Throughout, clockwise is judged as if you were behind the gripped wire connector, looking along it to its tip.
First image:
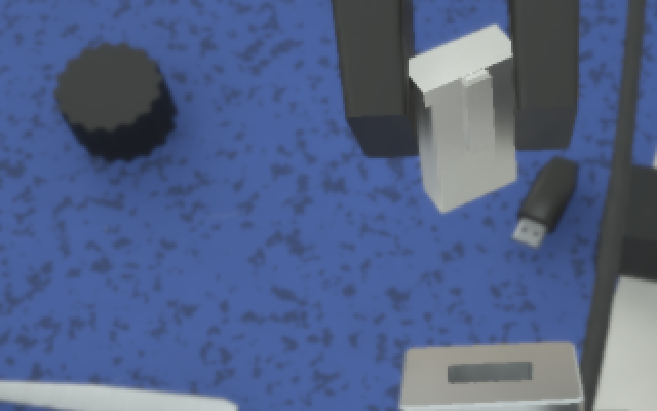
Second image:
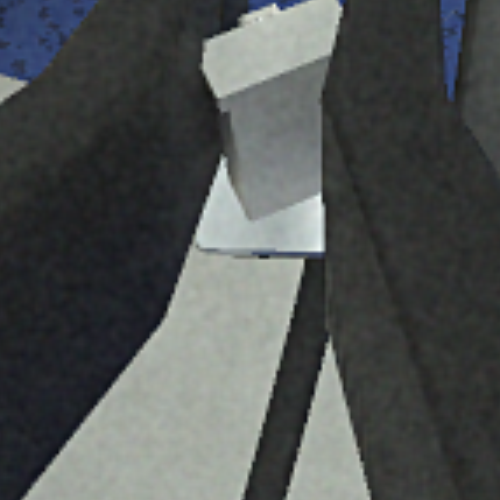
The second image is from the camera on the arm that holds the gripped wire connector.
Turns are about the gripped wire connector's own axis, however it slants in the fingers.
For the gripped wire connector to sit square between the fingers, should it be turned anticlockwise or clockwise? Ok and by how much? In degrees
28 degrees clockwise
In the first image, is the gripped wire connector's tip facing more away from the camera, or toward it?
away
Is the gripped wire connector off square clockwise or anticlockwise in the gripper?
anticlockwise
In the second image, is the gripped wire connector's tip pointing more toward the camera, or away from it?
away
